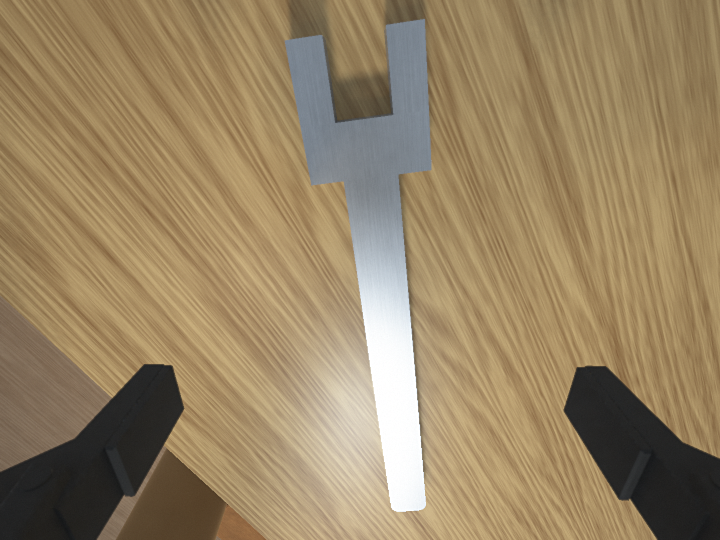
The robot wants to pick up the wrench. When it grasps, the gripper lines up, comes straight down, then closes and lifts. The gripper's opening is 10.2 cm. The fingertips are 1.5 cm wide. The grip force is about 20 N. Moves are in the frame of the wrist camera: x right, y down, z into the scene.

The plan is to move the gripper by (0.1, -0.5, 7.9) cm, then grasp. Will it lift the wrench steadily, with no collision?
Yes

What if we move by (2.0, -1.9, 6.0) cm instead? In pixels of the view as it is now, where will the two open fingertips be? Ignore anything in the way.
(295, 297) and (538, 297)
